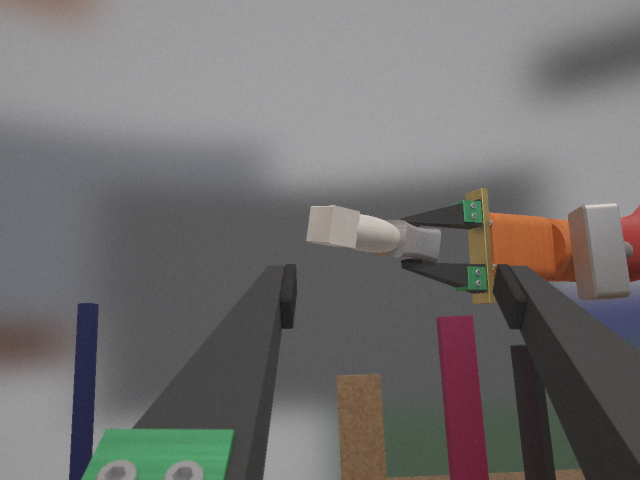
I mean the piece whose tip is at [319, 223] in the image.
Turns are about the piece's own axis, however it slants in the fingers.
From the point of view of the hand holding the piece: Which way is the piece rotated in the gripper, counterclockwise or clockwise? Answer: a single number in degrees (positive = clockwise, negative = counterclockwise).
-10
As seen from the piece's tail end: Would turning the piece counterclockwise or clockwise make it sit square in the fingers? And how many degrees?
10 degrees clockwise
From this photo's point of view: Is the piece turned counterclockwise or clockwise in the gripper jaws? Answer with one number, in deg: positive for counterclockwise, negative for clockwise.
-10
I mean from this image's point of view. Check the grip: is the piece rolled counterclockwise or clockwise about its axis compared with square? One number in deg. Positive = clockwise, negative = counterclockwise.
10
